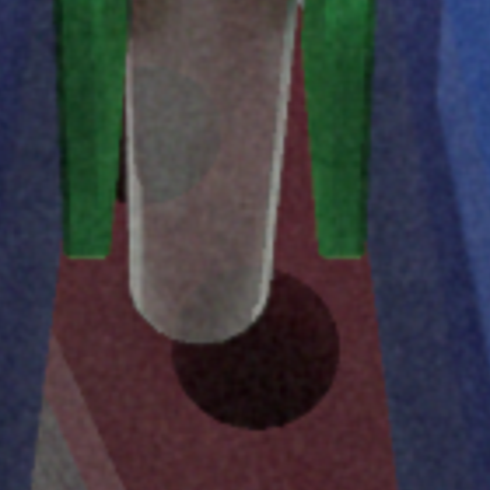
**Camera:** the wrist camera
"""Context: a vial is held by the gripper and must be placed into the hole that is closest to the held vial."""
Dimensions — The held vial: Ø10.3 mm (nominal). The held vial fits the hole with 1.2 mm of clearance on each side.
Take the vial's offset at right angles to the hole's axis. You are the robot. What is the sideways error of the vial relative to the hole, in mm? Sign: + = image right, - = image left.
-4.2 mm
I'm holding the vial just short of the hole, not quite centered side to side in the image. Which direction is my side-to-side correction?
Rightward.
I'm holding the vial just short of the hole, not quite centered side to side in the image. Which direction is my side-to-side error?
Leftward.
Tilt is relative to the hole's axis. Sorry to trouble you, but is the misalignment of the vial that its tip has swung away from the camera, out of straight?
No
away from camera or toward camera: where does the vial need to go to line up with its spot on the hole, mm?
toward camera, 2.2 mm
